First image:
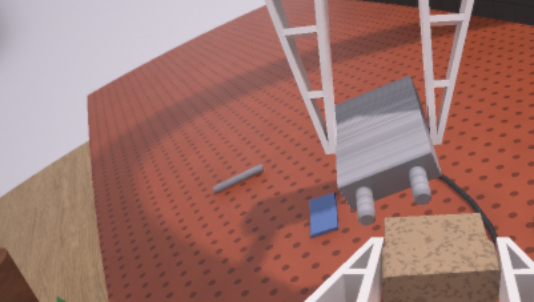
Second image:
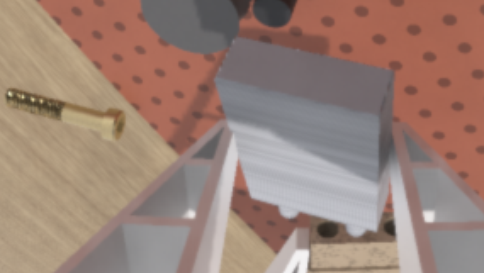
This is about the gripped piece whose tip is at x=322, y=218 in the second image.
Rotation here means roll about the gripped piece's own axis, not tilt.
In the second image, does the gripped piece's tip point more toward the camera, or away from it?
away
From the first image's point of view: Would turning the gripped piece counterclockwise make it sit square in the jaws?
no
